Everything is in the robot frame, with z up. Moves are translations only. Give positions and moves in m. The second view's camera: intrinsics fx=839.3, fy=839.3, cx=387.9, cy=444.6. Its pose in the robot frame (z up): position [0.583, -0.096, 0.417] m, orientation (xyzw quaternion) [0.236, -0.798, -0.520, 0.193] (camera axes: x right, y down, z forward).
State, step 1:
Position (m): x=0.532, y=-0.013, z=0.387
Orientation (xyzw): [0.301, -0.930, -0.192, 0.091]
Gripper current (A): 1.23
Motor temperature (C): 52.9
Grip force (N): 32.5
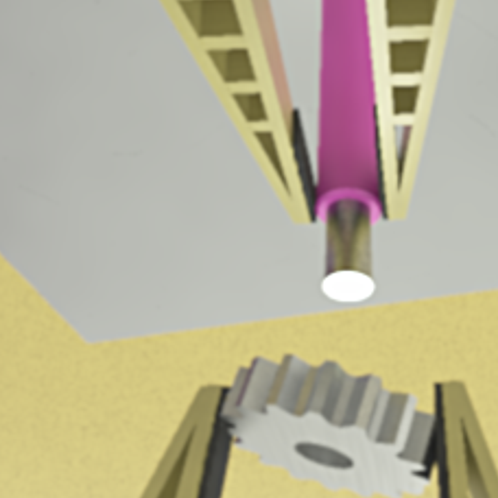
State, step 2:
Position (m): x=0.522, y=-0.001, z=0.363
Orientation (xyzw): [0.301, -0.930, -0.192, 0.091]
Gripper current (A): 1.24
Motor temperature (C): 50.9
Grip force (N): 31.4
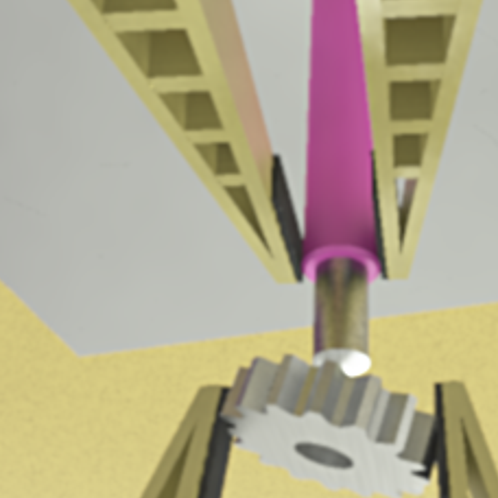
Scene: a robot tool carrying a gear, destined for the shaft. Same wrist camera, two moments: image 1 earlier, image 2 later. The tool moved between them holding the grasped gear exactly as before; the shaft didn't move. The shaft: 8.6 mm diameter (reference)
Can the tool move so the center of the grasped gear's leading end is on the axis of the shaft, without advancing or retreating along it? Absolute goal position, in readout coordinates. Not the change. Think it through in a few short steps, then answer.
Now at x=0.522, y=-0.001, z=0.363
Move by x=-0.001, y=0.001, z=0.000
x: 0.522 - 0.001 = 0.521
y: -0.001 + 0.001 = 0.000
z: 0.363 + 0.000 = 0.363
Answer: x=0.521, y=0.000, z=0.363
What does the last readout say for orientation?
[0.301, -0.930, -0.192, 0.091]
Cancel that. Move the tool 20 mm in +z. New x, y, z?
x=0.522, y=-0.001, z=0.383
